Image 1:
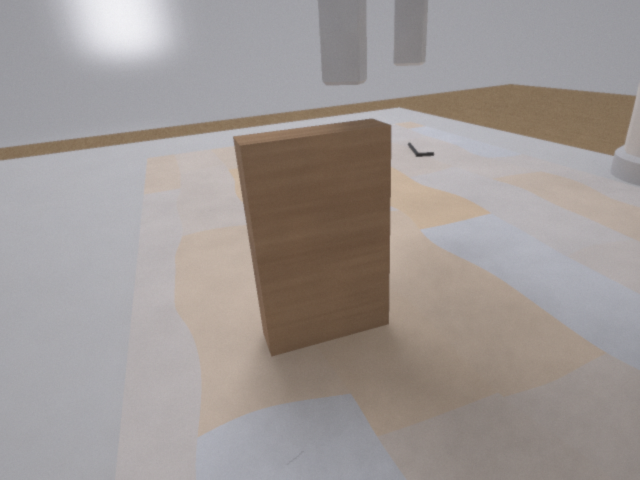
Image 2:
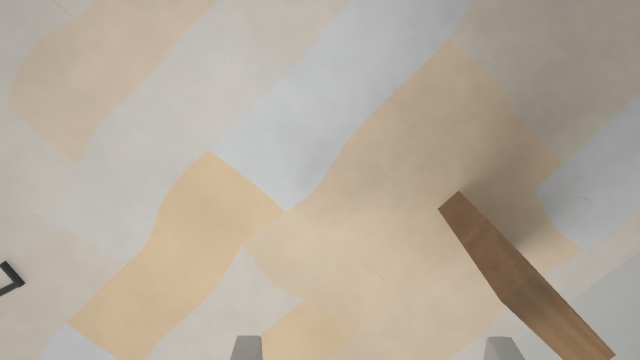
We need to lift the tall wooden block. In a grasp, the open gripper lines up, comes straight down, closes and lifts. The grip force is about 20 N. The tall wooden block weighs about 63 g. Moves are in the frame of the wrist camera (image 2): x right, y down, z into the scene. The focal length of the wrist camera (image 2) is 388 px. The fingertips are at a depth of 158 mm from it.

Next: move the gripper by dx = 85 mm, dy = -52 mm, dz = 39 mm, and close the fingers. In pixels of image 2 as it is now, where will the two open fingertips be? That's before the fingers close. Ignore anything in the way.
(441, 215) and (618, 215)

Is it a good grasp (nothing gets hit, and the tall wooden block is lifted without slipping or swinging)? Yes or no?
No

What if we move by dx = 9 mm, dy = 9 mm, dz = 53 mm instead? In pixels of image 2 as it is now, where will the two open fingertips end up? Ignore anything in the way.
(294, 323) and (458, 324)

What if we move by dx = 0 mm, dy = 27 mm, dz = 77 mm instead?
(281, 339) and (429, 340)
